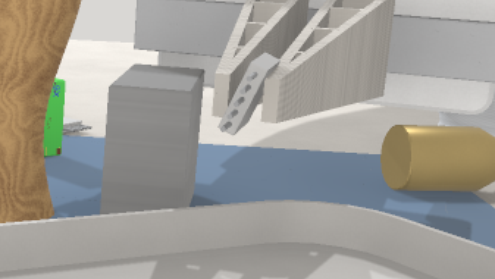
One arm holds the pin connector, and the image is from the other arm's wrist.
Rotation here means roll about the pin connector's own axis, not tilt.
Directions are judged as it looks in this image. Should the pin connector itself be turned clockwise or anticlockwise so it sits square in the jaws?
anticlockwise
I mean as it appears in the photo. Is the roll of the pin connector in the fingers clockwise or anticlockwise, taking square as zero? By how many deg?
clockwise, 22°
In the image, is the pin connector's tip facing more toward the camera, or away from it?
toward
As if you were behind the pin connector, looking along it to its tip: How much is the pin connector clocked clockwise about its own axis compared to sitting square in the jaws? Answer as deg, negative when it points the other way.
-22
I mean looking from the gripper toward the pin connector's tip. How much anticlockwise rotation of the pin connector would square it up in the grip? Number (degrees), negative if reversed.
-22
